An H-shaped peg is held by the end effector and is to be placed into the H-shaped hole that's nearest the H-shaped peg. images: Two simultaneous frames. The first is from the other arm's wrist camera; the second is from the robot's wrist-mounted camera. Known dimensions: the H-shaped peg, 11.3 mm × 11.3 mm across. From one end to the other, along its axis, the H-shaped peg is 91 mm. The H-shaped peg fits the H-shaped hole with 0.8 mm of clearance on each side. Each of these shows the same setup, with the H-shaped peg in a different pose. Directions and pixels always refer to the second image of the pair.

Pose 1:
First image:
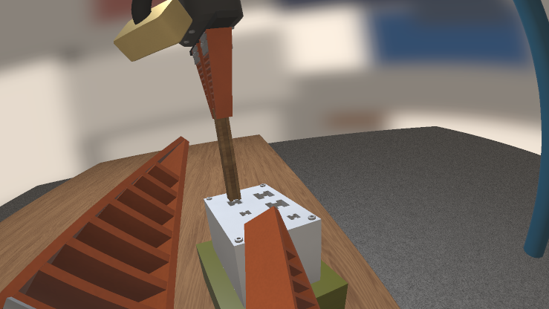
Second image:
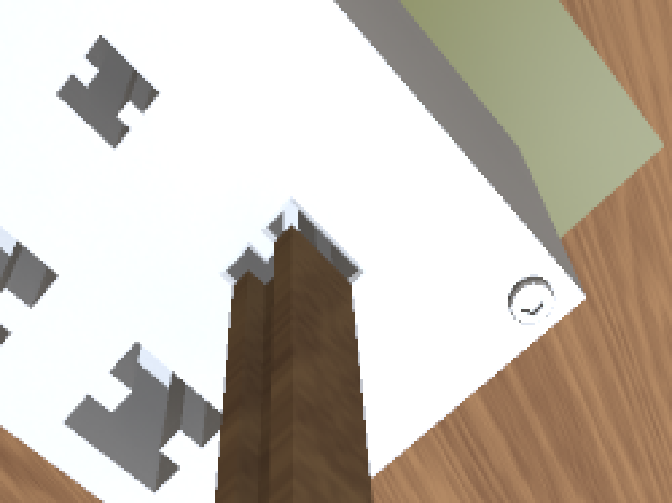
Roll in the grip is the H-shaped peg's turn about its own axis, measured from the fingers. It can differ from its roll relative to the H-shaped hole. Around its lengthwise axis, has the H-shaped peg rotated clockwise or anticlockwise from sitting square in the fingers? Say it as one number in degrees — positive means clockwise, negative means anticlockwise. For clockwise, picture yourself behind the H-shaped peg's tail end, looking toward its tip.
0.0

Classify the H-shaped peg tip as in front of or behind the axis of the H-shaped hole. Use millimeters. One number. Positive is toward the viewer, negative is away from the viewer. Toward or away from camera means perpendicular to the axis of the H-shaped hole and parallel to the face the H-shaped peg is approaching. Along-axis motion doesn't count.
0.0

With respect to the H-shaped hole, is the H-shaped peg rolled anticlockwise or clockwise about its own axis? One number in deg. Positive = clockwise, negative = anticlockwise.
0.0

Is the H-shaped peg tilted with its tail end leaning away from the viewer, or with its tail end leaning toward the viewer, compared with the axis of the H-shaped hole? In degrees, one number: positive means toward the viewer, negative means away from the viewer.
0.0

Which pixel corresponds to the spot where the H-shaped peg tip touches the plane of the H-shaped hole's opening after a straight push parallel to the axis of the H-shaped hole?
(292, 272)

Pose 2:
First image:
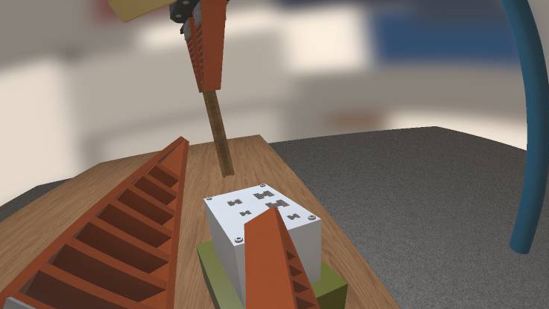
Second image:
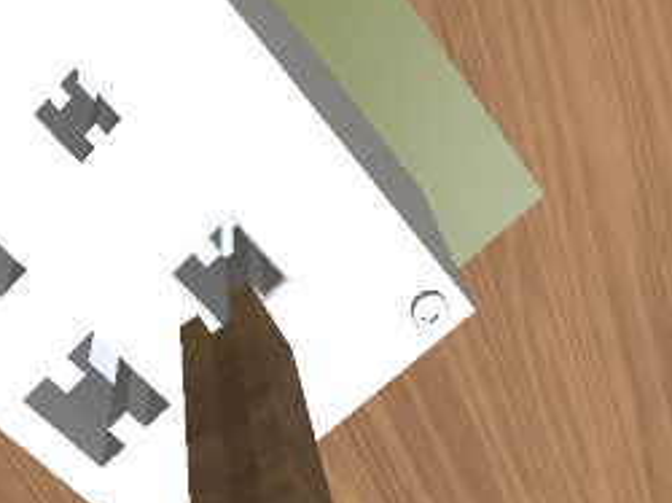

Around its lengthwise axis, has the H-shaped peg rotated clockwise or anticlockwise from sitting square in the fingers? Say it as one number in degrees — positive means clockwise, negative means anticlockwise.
14.4

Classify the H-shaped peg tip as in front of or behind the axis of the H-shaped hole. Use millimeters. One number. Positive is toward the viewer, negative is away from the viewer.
2.9

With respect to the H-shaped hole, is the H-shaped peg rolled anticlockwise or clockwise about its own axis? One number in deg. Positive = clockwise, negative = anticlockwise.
10.5

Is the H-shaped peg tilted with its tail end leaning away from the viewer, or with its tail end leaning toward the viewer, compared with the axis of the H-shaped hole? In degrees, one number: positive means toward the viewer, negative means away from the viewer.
2.9

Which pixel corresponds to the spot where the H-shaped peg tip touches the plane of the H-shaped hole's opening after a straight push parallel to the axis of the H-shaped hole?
(233, 258)

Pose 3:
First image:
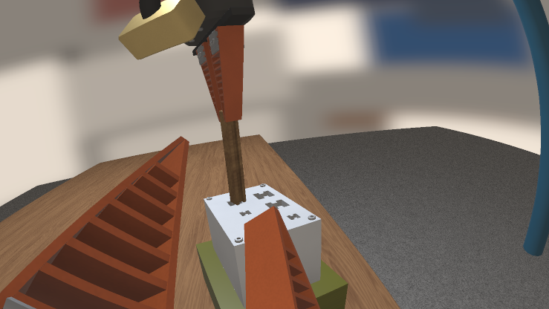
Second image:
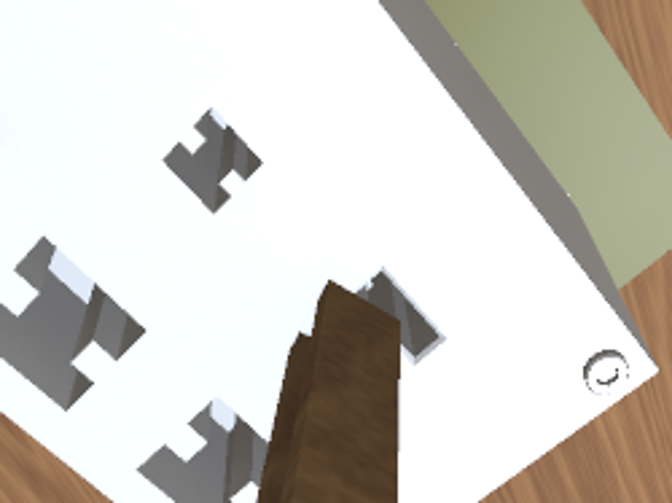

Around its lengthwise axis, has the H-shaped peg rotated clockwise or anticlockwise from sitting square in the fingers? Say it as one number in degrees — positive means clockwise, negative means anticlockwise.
-16.1

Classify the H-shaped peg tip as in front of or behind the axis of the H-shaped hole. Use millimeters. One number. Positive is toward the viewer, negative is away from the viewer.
1.5

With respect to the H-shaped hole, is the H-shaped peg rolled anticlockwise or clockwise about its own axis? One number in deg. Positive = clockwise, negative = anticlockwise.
-18.4

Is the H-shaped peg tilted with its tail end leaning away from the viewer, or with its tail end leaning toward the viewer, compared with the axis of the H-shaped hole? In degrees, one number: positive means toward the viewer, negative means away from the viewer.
5.3

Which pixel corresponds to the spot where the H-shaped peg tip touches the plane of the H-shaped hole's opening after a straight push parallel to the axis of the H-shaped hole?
(344, 331)

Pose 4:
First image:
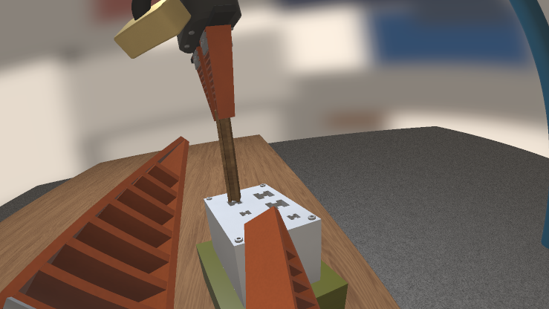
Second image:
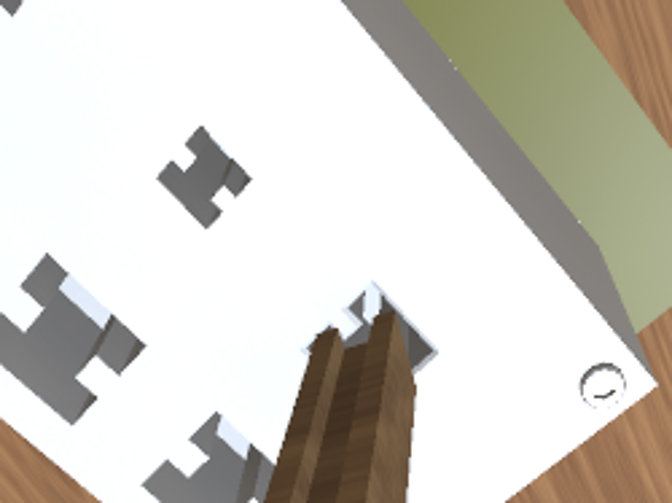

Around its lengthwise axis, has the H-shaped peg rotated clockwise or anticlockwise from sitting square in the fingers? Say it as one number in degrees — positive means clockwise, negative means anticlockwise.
26.3

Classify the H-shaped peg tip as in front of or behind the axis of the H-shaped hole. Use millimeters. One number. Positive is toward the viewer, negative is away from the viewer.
-0.4

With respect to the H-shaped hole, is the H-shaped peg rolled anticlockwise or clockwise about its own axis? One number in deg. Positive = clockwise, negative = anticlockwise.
26.3

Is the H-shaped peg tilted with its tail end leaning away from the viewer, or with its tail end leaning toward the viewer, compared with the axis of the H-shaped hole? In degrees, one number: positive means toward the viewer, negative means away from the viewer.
2.4

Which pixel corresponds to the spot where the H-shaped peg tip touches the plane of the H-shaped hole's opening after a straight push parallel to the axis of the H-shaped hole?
(367, 353)

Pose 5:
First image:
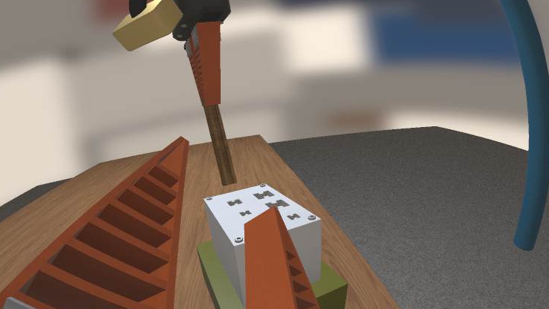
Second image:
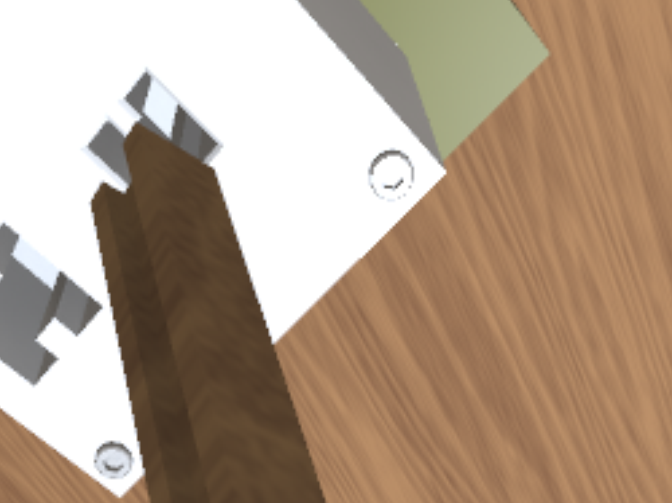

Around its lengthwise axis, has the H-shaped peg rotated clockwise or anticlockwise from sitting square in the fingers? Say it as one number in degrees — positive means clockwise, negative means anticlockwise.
-9.3

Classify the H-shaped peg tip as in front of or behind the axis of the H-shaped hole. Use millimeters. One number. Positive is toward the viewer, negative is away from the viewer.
2.0

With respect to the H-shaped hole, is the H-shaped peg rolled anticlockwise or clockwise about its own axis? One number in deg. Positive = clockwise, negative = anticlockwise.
-9.2

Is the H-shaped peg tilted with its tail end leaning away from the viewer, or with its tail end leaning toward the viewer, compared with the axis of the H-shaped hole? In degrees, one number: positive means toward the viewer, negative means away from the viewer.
-6.1

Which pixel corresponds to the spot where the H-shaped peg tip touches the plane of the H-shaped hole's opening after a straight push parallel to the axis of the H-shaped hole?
(162, 134)

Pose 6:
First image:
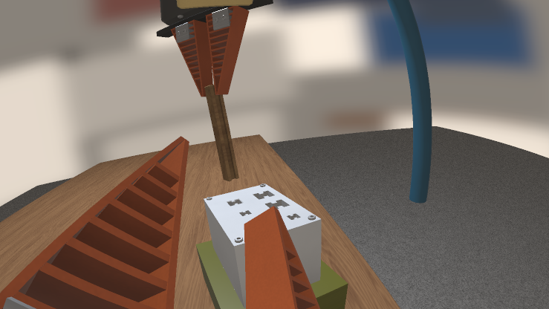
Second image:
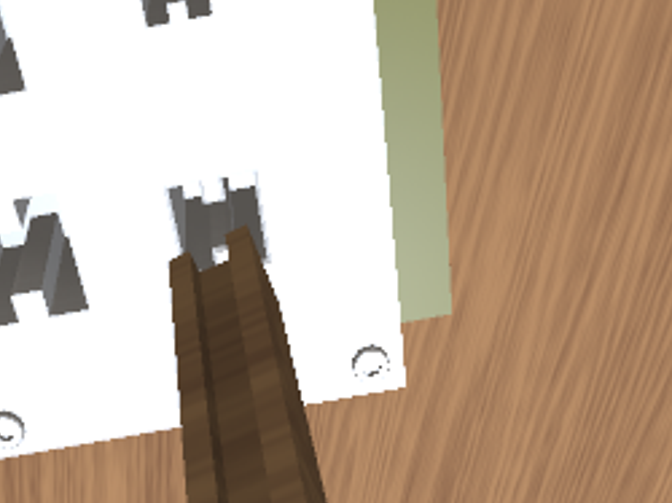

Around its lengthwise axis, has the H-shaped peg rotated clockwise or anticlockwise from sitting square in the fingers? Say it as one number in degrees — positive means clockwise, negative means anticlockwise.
23.7

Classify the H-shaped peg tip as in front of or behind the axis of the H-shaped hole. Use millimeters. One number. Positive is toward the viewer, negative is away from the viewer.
2.0

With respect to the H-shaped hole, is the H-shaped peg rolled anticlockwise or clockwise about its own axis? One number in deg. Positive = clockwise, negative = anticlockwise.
-13.2

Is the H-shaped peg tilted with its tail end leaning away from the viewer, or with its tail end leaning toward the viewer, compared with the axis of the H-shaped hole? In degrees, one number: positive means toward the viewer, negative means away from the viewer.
-1.0

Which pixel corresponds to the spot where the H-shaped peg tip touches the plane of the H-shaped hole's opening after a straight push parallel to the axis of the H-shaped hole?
(219, 212)
